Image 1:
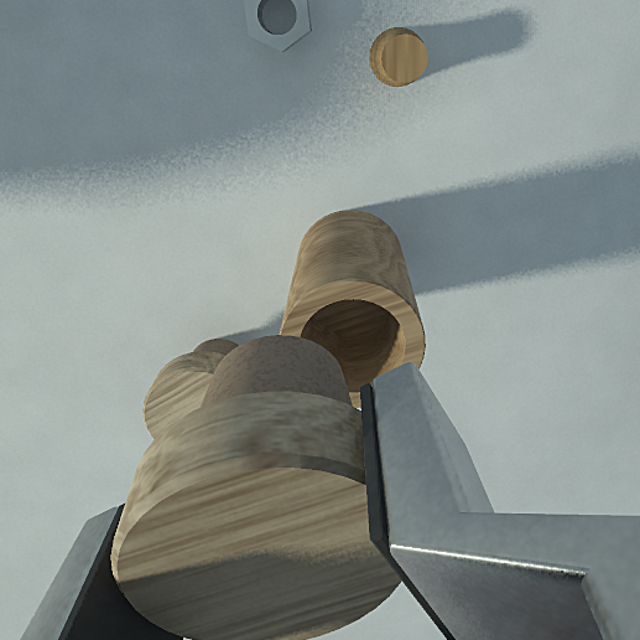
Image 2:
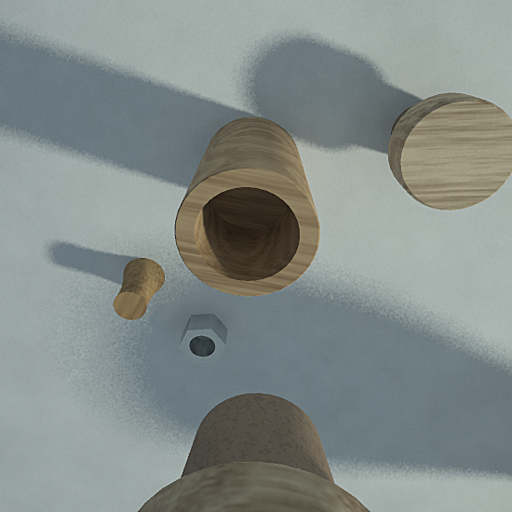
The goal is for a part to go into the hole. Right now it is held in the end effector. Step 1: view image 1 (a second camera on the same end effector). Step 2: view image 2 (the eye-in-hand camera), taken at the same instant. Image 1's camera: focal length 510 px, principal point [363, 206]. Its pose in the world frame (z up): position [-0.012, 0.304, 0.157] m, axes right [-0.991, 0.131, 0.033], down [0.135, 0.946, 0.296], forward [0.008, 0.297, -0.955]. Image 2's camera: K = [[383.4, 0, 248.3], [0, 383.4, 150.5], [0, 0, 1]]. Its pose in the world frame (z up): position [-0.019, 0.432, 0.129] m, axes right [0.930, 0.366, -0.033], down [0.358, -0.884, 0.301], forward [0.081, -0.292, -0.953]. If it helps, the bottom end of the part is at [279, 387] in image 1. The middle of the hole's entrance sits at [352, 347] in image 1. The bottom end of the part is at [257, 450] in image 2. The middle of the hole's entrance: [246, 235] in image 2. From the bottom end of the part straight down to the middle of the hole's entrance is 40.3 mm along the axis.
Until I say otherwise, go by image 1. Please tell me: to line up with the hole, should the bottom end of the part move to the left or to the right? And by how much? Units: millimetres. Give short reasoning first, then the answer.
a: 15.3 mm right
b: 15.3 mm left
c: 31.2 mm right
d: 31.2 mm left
Leading end at [279, 387], hole at [352, 347]
Gap along the axis ≈ 40.3 mm
Pushed straight in, it lands at [298, 288]
Its miss has a component of 58.1 px to the left
Scale that way ≈ 3.8 px/mm
Offset = 58.1 / 3.8 = 15.3 mm
Answer: a
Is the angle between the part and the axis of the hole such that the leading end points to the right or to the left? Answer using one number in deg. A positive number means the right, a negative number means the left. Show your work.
Leading end at [279, 387]
30 mm back along its center line: [270, 559]
If it were straight, that would be at [249, 537]
The difference has a component of 21.5 px to the right
At about 7.85 px/mm, that's 21.5 / 7.85 = 2.7 mm
Its back end leans asin(2.7 / 30) = 5° that way, so its leading end points to the left
Answer: -5
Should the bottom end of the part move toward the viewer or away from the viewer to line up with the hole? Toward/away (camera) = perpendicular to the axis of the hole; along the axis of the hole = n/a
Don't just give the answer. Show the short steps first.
Image 1: leading end at [279, 387], hole at [352, 347]
Image 2: leading end at [257, 450], hole at [246, 235]
Let g be the gap along the axis, d the offset away from image 1's camera, and s the offset to the right in image 1
s ≈ -15.3 mm
In image 1 it looks 6.6 mm out along the axis: 0.54 g + 0.84 d + 0.08 s = 6.6
In image 2 it looks 39.2 mm out along the axis: 0.5 g - 0.75 d - 0.43 s = 39.2
Solving: g = 40.3 mm, d = -16.6 mm
Answer: away
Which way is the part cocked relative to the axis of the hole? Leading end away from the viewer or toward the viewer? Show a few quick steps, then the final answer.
Leading end at [279, 387]
30 mm back along its center line: [270, 559]
If it were straight, that would be at [249, 537]
The difference has a component of 23.9 px away from the viewer
At about 5.91 px/mm, that's 23.9 / 5.91 = 4.0 mm
Its back end leans asin(4.0 / 30) = 8° that way, so its leading end points toward the viewer
Answer: toward
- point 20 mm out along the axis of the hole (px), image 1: [353, 395]
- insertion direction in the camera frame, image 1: [-0.03, -0.30, 0.95]
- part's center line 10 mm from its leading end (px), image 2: [256, 506]
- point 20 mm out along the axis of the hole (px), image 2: [243, 282]
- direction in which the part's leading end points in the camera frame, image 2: [0.03, -0.14, 0.99]
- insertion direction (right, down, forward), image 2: [0.03, -0.30, 0.95]
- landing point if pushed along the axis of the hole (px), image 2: [259, 304]
